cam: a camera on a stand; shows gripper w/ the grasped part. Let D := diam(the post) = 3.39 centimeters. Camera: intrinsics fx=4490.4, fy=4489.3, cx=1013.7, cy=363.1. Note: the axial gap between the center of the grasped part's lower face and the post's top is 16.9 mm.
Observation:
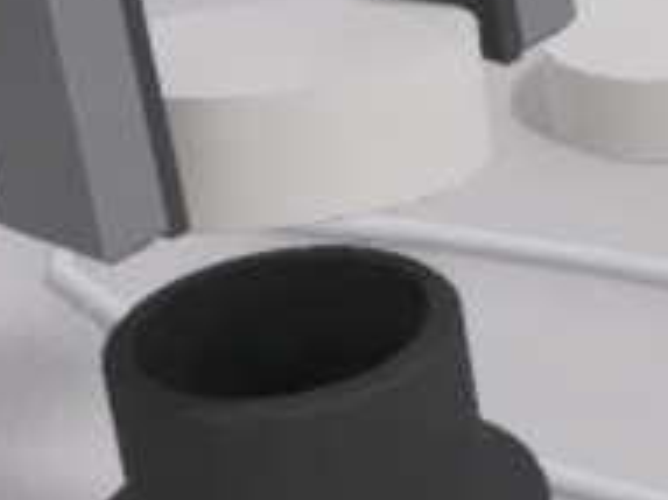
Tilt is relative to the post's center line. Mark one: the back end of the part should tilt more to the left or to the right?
left
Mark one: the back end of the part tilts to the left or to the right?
right
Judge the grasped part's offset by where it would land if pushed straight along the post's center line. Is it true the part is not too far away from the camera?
Yes
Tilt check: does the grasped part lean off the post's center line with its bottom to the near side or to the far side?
Near side
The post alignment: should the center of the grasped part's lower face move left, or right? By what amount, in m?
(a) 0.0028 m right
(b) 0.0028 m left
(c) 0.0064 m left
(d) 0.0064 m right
b
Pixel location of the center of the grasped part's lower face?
[285, 175]
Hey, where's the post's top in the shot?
[281, 326]
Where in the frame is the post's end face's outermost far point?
[268, 250]
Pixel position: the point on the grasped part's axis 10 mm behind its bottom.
[271, 68]
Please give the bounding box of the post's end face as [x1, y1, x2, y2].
[108, 245, 454, 412]
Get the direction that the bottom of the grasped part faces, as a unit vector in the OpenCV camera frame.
[0.08, 0.95, 0.30]
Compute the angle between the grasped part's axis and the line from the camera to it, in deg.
76
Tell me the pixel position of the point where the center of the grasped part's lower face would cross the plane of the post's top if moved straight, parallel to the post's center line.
[314, 338]
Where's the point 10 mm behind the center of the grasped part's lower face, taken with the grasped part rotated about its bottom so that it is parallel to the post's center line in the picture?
[267, 76]
